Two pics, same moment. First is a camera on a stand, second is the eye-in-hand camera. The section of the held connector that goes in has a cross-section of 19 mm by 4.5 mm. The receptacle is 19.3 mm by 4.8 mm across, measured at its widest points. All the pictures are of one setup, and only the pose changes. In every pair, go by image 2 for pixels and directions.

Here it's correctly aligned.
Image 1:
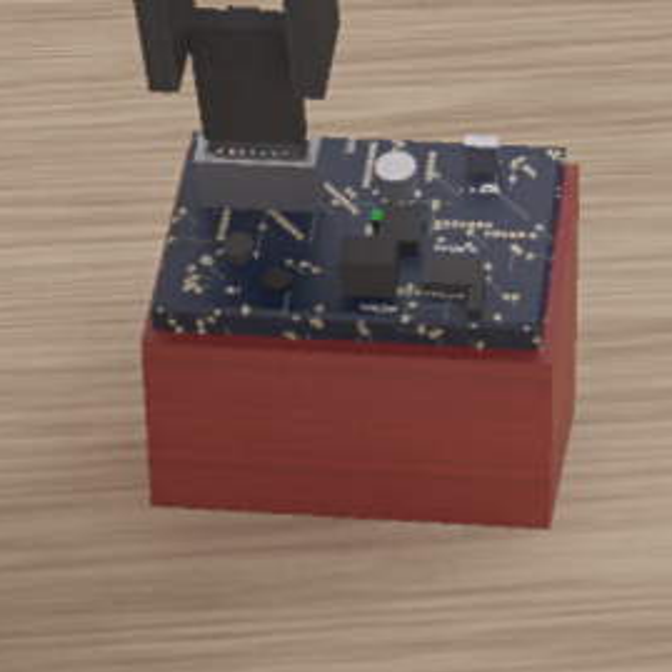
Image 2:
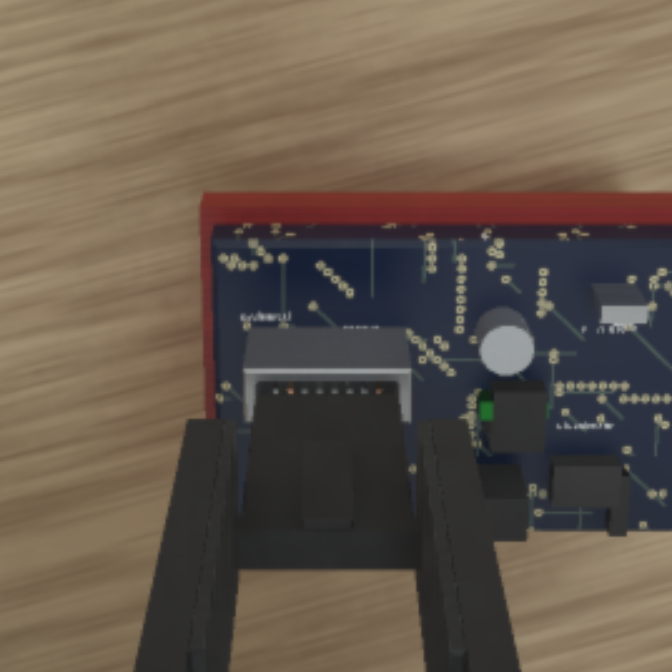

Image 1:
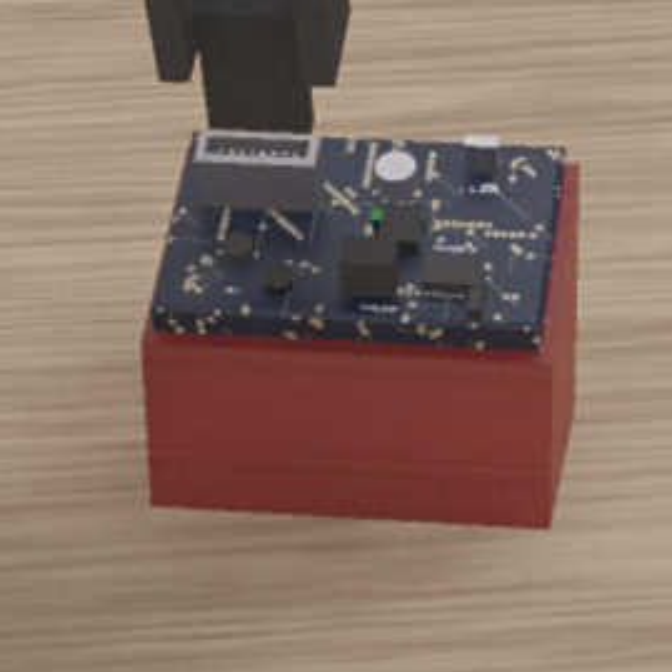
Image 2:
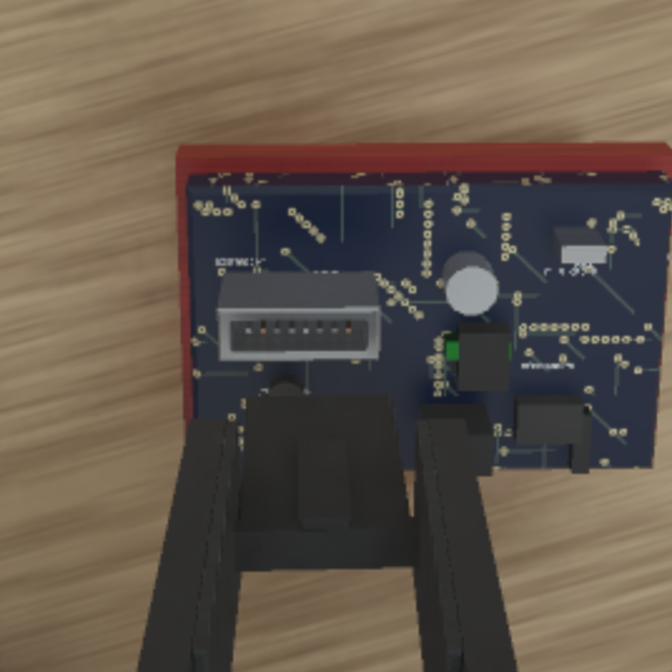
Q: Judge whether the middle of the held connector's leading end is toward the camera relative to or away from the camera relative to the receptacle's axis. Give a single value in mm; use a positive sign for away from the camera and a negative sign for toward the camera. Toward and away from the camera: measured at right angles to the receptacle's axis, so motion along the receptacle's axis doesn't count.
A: 5.2
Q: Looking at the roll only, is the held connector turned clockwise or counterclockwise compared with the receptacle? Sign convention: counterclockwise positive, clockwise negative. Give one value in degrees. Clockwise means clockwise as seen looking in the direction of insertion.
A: 0

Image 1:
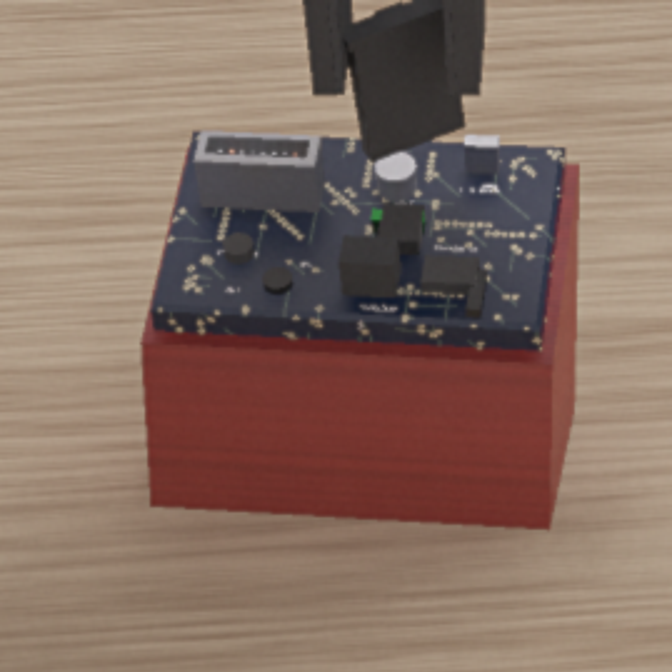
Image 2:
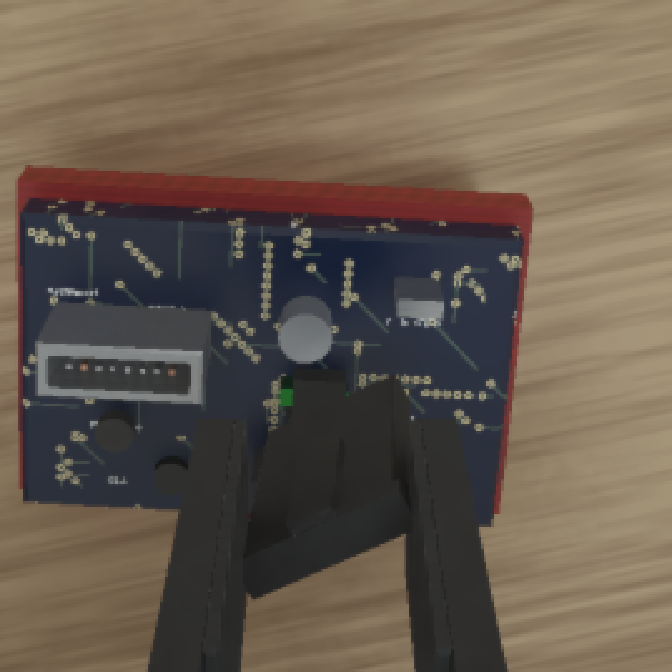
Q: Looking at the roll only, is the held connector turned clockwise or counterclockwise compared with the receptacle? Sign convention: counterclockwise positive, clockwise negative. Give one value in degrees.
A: 32
